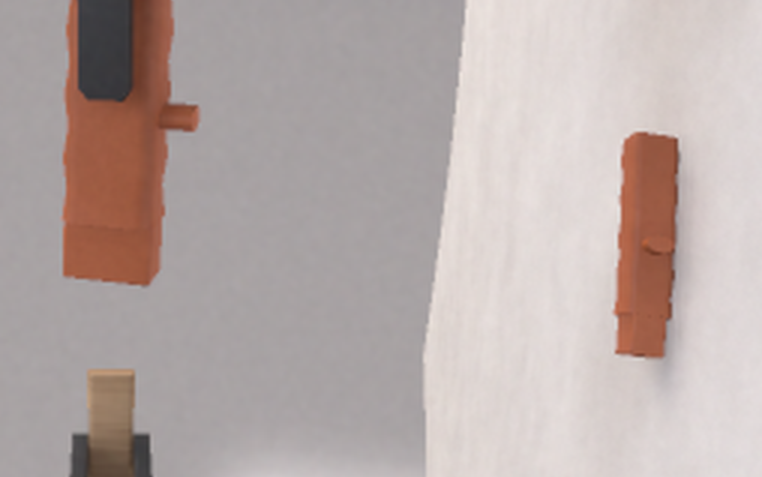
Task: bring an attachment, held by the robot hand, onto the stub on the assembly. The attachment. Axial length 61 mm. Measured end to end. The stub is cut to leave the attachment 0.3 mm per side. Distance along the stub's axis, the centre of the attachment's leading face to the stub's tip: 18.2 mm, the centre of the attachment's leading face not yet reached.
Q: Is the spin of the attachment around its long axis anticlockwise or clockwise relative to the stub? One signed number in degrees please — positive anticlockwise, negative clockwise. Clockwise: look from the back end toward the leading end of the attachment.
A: -14
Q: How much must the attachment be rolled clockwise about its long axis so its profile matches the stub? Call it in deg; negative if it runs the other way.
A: -14
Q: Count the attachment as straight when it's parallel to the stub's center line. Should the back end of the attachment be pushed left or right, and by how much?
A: Left, 2°
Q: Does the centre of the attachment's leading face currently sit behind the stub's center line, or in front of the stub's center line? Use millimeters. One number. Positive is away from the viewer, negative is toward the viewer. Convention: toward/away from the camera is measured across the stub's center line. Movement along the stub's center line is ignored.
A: +3
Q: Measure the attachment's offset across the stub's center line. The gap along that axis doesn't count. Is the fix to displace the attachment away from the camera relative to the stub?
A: No
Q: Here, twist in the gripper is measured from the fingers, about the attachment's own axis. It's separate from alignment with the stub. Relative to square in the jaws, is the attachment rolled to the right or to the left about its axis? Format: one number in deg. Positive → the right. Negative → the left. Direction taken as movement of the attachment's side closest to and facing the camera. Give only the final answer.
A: +3
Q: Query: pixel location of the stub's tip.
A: [111, 371]
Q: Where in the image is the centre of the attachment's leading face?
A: [111, 273]
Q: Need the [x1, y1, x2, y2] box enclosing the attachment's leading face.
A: [61, 260, 160, 287]
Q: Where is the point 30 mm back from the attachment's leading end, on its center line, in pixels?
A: [117, 109]
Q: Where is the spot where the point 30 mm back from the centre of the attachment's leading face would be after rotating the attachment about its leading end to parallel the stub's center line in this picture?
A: [112, 109]
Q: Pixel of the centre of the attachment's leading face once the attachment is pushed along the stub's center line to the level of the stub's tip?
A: [111, 365]
